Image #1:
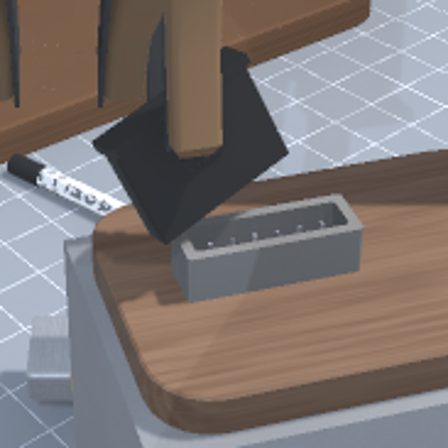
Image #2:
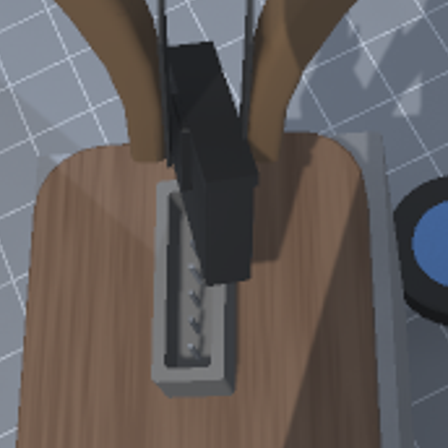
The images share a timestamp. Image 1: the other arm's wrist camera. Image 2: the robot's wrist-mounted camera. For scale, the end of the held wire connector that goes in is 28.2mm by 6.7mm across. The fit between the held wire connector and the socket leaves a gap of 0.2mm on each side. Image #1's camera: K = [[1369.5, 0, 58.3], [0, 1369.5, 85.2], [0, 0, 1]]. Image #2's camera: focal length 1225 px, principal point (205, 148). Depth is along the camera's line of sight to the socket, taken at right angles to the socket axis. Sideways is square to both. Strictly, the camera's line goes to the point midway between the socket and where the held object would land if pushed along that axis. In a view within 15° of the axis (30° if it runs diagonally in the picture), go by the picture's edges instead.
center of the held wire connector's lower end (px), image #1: (220, 193)
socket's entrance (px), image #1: (266, 226)
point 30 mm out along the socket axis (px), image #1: (271, 81)
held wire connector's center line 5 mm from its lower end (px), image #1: (208, 171)
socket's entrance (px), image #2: (189, 276)
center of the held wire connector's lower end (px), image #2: (209, 215)
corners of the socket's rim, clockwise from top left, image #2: (168, 191), (212, 188), (211, 367), (164, 369)
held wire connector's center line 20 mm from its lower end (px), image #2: (209, 114)
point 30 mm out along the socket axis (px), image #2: (143, 200)
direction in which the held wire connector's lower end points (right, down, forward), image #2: [0.00, 0.74, 0.67]
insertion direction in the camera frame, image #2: [0.19, 0.42, 0.89]
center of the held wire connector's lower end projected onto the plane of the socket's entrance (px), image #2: (215, 229)
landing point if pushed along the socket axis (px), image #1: (219, 220)
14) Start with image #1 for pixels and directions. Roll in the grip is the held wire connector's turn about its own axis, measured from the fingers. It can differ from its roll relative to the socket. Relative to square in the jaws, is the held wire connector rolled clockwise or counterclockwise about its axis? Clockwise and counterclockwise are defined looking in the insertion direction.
counterclockwise
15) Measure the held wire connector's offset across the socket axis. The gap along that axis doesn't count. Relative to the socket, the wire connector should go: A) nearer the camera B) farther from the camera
A
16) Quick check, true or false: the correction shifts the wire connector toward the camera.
True
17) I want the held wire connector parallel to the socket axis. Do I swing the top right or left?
right
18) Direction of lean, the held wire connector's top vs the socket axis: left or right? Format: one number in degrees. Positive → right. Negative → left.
-25
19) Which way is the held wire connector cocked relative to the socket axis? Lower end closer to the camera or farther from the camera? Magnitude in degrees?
closer, 1 degree
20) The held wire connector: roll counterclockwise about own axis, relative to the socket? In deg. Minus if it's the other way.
14
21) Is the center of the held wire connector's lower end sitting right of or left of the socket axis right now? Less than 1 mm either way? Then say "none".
left
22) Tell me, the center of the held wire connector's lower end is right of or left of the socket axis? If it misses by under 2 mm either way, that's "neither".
left
